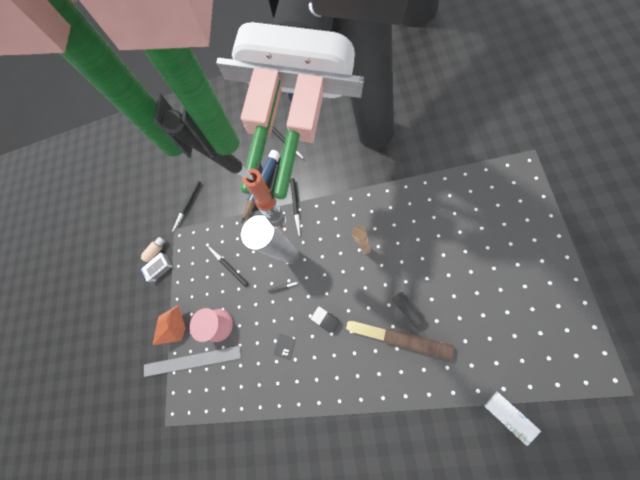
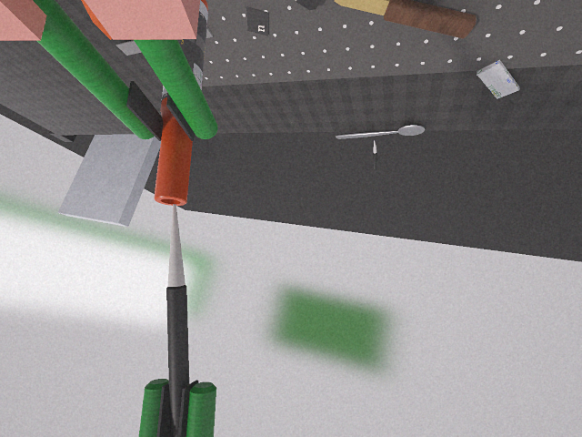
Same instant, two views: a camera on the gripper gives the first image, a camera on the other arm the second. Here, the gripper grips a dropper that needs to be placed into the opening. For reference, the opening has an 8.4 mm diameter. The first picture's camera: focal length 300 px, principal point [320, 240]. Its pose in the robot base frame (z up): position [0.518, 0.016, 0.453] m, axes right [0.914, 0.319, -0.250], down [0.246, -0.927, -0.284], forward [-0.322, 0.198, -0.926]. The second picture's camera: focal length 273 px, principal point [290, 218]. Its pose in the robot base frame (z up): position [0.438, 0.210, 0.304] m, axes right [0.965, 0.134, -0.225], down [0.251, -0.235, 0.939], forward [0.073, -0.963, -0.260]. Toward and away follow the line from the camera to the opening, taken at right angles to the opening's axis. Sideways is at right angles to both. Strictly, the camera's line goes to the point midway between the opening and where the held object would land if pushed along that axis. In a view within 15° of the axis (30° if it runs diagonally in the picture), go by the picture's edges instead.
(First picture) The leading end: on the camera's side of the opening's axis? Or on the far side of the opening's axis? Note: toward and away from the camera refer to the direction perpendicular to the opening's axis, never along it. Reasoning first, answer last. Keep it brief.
The first picture: leading end at [252, 178], opening at [251, 177]
The second picture: leading end at [174, 204], opening at [170, 201]
Let g be the gap along the axis, d the offset away from the first picture's camera, and s the offset to the right in the first picture
s ≈ 0.2 mm
In the first picture it looks -1.1 mm out along the axis: 0.48 g + 0.88 d = -1.1
In the second picture it looks 1.1 mm out along the axis: 0.96 g - 0.11 d - 0.25 s = 1.1
Solving: g = 1.0 mm, d = -1.8 mm
Answer: camera's side

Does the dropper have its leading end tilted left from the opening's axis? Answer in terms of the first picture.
no

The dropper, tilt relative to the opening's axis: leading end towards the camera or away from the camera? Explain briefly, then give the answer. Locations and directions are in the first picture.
Leading end at [252, 178]
50 mm back along its center line: [228, 161]
If it were straight, that would be at [229, 141]
The difference has a component of 15.2 px towards the camera
At about 1.61 px/mm, that's 15.2 / 1.61 = 9.4 mm
Its back end leans asin(9.4 / 50) = 11° that way, so its leading end points away from the camera
Answer: away
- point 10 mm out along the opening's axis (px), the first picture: [247, 171]
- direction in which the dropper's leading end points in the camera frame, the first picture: [0.05, -0.01, 1.00]
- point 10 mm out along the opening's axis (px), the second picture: [168, 223]
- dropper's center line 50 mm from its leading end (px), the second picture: [177, 314]
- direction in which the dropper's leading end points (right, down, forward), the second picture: [-0.03, -1.00, 0.01]
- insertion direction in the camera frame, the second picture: [0.00, -0.97, 0.24]
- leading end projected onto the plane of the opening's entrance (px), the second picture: [174, 202]
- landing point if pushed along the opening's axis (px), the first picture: [252, 179]

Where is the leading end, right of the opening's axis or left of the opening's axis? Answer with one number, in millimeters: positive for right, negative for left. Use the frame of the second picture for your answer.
1.7
